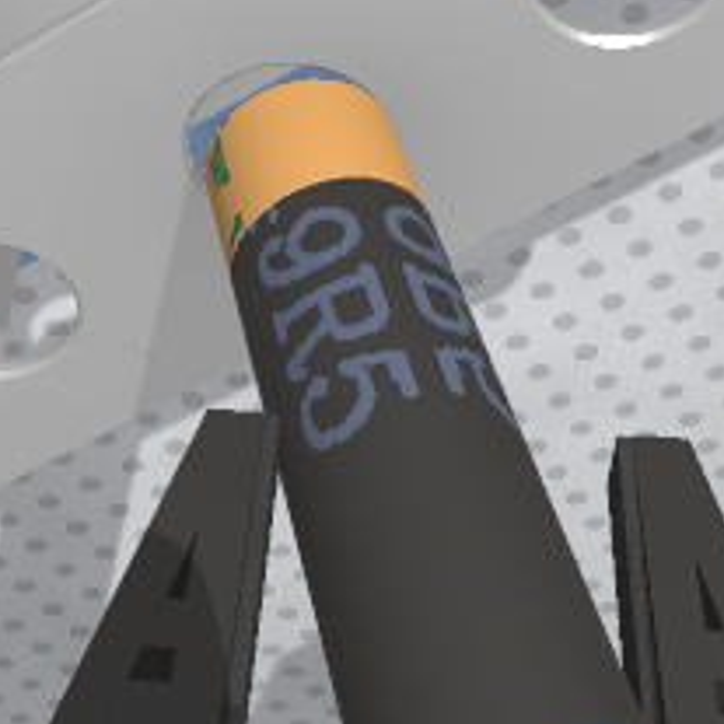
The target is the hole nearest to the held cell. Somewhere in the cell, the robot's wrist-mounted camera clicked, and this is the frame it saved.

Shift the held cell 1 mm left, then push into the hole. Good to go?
Not yet. Swing the held cell's rear end 11° left, pivoting on its tip. Then make that move, and guide it straight in.
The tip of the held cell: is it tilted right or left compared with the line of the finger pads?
left
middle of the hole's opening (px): [287, 146]
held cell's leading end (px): [299, 155]
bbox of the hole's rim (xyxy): [188, 68, 384, 218]
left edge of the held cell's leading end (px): [203, 171]
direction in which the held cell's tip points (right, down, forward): [-0.28, -0.53, 0.80]
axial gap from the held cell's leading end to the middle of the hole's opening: 2 mm
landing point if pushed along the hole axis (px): [299, 143]
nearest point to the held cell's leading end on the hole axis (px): [287, 157]
